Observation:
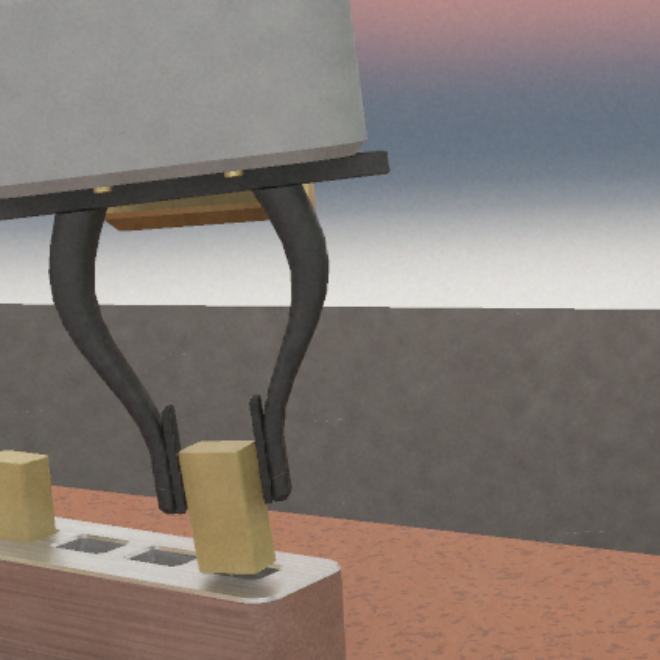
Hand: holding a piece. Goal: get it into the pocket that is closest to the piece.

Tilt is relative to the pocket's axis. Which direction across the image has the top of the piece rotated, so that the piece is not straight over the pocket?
Left
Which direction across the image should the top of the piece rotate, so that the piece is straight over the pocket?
Right
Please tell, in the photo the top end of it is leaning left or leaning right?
left
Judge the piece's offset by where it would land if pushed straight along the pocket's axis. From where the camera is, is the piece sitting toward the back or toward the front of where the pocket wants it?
front
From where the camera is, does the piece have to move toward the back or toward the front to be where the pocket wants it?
back
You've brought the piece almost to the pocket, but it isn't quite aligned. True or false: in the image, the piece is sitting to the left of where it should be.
True
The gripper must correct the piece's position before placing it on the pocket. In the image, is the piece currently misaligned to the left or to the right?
To the left
